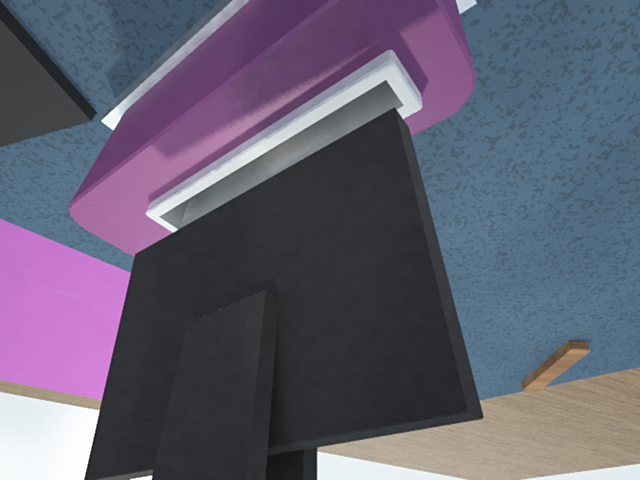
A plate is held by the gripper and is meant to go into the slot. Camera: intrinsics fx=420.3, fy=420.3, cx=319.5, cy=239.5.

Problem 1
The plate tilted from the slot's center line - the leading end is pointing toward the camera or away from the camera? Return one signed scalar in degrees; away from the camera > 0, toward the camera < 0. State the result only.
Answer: -1
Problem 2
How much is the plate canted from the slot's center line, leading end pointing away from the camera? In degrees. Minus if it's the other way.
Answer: -1
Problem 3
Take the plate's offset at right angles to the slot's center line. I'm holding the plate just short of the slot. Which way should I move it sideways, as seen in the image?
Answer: Right.
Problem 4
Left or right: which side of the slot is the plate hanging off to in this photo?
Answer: left
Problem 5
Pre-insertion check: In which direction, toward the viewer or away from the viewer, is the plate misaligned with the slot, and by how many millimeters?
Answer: Toward the viewer, 3 mm
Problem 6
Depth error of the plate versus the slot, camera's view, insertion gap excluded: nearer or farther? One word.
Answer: nearer
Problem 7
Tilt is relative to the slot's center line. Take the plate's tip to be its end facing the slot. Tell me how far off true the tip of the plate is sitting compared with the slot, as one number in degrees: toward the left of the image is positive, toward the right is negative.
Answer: 8°
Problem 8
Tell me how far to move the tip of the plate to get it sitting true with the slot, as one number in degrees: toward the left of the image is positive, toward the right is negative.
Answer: -8°
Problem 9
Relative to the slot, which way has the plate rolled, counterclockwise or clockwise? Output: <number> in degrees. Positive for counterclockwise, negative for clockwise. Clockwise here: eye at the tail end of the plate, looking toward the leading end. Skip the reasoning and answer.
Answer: -2
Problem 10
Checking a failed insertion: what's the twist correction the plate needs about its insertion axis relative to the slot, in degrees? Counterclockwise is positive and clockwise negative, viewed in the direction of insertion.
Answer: 2°
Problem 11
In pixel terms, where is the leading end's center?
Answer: [250, 200]
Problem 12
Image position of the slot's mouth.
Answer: [260, 170]
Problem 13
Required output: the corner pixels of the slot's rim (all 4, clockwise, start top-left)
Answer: [158, 216], [386, 79], [404, 105], [178, 229]
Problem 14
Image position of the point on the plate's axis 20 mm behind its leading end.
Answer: [245, 285]
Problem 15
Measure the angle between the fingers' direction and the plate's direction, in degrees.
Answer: 7°
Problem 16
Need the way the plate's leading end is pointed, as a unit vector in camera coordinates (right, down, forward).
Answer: [-0.05, -0.82, 0.56]
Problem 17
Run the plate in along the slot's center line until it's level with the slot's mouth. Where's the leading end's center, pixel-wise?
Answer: [260, 159]
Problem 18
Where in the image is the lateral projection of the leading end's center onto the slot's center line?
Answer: [250, 211]
